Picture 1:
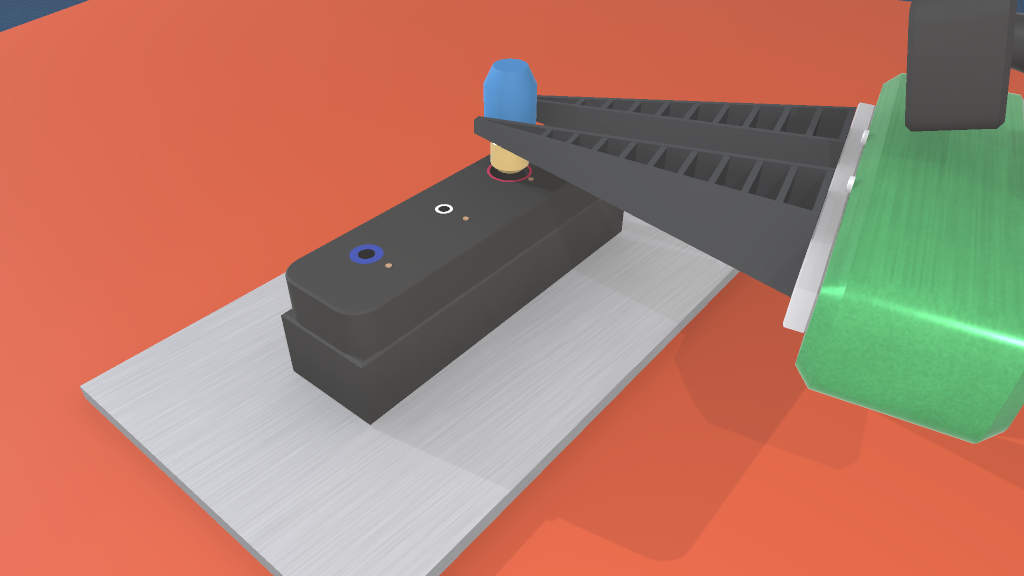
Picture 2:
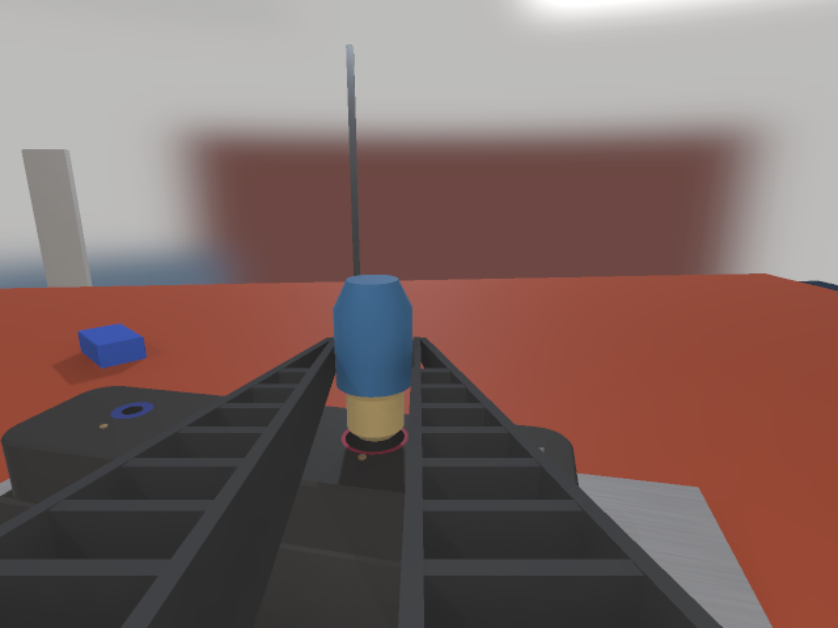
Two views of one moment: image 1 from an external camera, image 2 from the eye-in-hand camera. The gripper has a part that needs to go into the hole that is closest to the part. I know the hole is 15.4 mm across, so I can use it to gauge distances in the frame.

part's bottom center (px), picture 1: (509,167)
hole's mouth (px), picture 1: (509,170)
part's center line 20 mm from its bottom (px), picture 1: (510,118)
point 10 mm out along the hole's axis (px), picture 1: (509,147)
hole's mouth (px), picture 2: (375,436)
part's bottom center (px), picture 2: (376,431)
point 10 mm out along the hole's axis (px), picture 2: (374,401)
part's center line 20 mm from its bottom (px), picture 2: (374,359)
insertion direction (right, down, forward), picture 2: [0.00, 0.97, 0.26]
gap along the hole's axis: 1.5 mm
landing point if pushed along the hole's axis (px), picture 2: (376,436)
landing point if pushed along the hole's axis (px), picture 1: (509,170)
